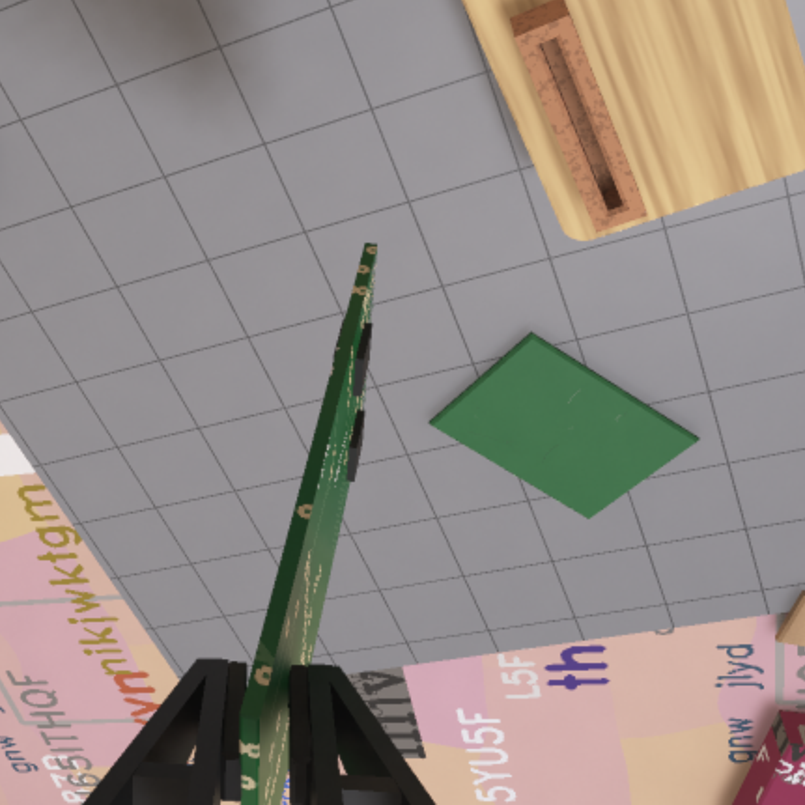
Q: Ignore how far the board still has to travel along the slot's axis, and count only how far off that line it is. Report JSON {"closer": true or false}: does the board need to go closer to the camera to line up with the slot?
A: {"closer": true}

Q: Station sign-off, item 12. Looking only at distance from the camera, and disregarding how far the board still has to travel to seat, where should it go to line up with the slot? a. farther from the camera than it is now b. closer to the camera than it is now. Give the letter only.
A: b

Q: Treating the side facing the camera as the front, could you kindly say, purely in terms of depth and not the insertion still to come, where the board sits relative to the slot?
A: Behind it

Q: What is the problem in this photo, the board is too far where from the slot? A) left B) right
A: A

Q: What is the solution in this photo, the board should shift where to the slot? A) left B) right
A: B

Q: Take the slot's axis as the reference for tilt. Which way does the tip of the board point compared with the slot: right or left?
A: Right

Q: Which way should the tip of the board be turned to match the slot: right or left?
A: Left

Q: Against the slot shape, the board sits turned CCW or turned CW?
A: CW

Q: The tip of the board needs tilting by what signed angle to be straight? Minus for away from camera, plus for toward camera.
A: +3°
